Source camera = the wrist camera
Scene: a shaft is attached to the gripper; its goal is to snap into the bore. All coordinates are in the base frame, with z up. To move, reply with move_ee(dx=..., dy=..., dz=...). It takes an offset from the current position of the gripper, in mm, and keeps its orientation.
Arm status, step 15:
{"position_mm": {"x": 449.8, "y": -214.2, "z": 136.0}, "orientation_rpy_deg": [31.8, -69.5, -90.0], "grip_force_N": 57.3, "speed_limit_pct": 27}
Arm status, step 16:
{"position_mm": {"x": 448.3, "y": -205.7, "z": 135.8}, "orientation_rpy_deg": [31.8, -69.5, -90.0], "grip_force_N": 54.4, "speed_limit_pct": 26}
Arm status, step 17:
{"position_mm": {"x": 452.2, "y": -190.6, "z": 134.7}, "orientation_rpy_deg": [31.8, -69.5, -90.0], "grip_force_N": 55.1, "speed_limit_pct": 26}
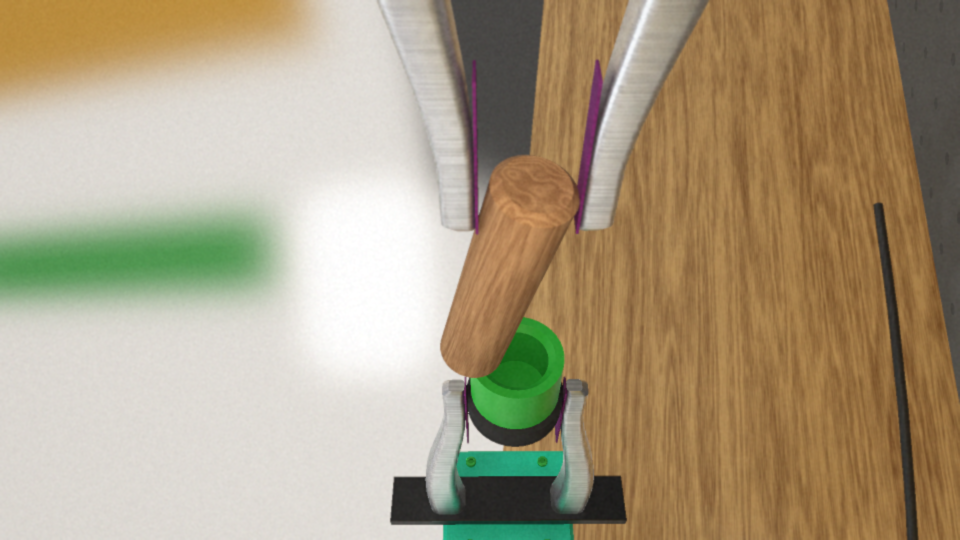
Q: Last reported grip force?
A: 55.1 N
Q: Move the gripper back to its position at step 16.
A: move_ee(dx=-3.9, dy=-15.1, dz=1.1)
